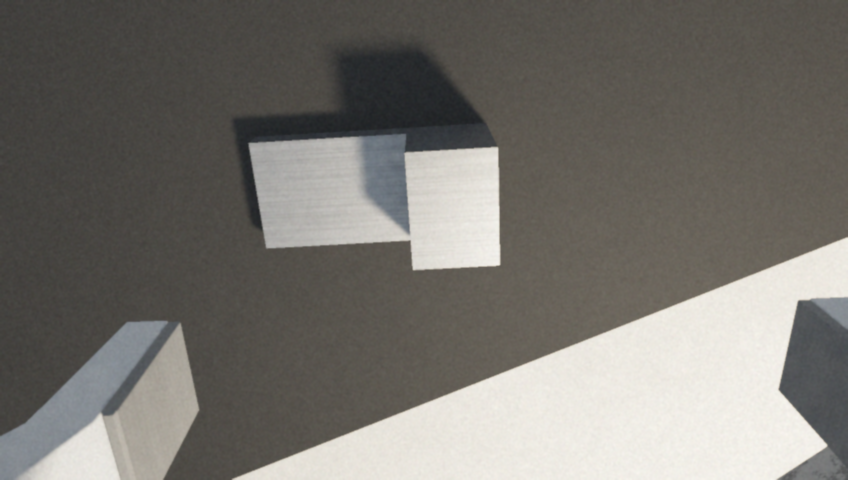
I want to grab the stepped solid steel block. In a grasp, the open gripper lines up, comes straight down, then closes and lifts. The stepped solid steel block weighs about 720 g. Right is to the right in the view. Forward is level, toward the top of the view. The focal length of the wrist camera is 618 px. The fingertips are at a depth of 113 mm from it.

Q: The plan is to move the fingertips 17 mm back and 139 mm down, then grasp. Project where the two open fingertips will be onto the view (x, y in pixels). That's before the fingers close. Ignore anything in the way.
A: (314, 206) and (585, 196)

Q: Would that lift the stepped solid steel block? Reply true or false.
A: true

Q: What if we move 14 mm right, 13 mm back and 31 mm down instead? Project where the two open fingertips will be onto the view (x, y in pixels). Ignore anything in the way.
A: (300, 336) and (759, 320)
